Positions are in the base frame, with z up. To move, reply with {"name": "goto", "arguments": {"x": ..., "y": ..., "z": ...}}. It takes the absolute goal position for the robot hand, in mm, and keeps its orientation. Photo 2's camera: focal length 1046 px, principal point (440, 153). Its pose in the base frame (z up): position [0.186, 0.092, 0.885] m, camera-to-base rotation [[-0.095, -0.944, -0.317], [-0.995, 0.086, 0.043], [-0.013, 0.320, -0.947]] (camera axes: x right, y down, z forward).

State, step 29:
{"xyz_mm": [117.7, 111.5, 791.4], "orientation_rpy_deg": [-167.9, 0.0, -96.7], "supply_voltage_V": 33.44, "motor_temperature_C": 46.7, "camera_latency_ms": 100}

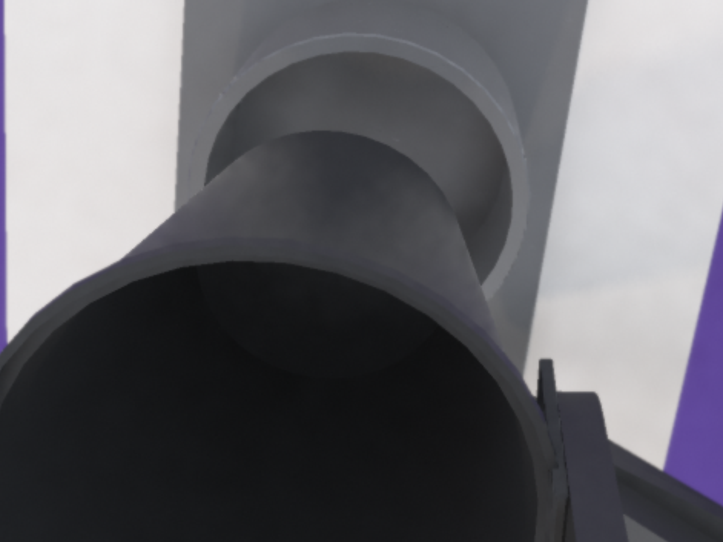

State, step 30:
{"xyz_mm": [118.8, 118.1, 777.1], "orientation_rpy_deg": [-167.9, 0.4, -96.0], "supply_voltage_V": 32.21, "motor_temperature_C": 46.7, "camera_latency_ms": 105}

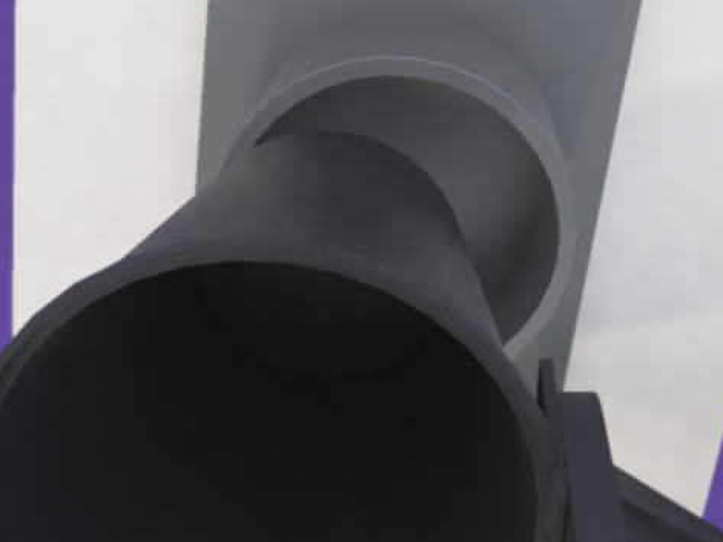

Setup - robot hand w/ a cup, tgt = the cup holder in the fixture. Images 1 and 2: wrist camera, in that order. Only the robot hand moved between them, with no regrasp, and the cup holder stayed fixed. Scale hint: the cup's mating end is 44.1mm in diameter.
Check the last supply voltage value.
32.21 V

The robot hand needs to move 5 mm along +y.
{"name": "goto", "arguments": {"x": 118.8, "y": 123.1, "z": 777.1}}

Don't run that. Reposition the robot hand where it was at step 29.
{"name": "goto", "arguments": {"x": 117.7, "y": 111.5, "z": 791.4}}
